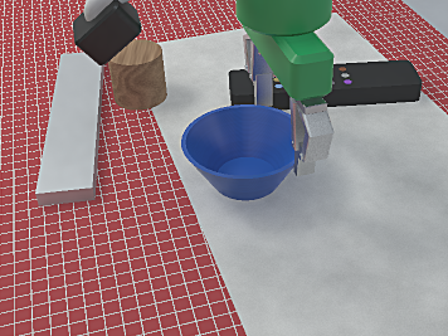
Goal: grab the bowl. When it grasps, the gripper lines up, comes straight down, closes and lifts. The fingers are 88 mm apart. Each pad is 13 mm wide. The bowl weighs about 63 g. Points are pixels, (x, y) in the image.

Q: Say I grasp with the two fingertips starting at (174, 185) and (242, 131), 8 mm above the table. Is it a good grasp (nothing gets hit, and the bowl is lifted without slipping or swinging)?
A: No.
